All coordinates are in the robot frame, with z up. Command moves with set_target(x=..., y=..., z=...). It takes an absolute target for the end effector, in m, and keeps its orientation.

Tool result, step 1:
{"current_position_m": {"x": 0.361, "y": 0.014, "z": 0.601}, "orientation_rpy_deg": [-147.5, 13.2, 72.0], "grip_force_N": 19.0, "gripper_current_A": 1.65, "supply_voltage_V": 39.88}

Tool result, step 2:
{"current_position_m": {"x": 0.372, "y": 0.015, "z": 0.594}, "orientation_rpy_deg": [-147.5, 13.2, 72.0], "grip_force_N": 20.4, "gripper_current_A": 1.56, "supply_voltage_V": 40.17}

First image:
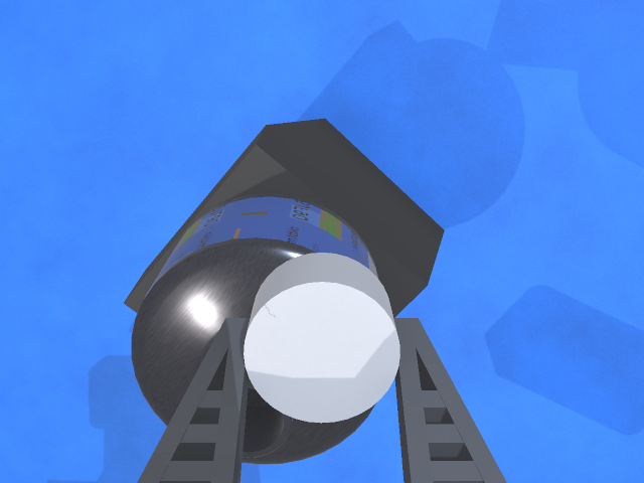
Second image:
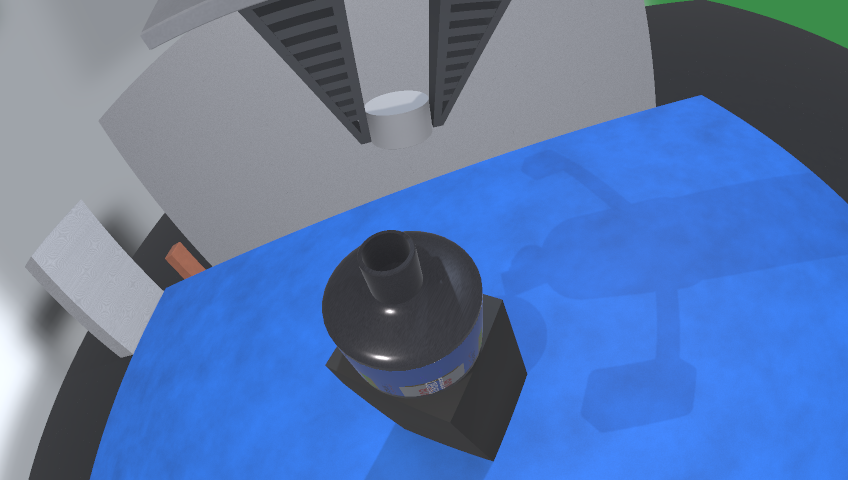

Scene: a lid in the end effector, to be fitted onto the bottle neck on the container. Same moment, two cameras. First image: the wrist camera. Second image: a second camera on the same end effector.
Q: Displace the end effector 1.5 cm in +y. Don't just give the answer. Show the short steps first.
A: Now at {"x": 0.372, "y": 0.015, "z": 0.594}
Move by {"x": 0.000, "y": 0.015, "z": 0.000}
x: 0.372 + 0.000 = 0.372
y: 0.015 + 0.015 = 0.030
z: 0.594 + 0.000 = 0.594
=> set_target(x=0.372, y=0.030, z=0.594)
